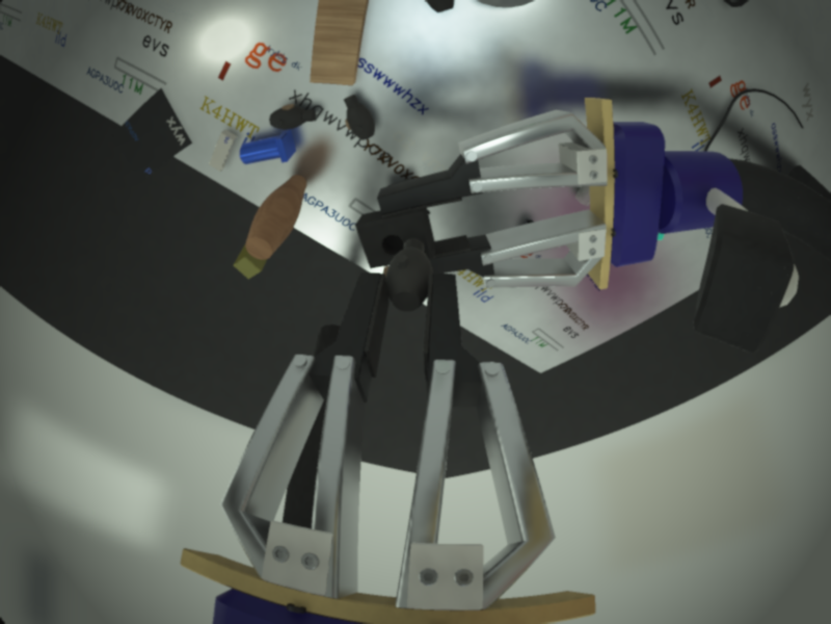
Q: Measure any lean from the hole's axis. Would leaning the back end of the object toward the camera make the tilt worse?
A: No
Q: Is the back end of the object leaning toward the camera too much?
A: No
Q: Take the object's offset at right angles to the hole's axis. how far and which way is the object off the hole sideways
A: 9.9 mm right
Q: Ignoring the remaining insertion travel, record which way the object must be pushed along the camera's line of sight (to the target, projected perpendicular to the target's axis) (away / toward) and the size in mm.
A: Away, 3.8 mm
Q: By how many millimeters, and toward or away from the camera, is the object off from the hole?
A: 3.8 mm toward the camera.
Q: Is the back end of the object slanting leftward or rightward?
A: It slants rightward.
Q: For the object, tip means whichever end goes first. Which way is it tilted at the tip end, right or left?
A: left
